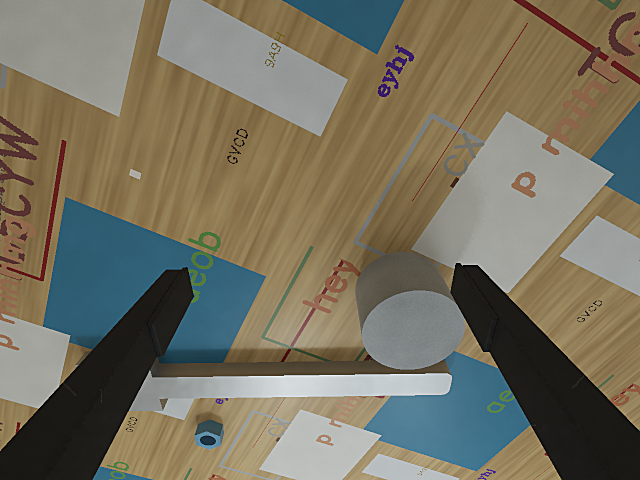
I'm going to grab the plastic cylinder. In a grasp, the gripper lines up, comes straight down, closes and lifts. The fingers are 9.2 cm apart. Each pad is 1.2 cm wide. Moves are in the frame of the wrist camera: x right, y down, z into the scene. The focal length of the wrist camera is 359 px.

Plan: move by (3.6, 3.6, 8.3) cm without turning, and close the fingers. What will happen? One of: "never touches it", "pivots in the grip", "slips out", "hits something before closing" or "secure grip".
secure grip

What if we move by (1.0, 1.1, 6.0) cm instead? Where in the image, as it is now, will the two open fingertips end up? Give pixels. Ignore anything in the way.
(252, 288) and (429, 286)
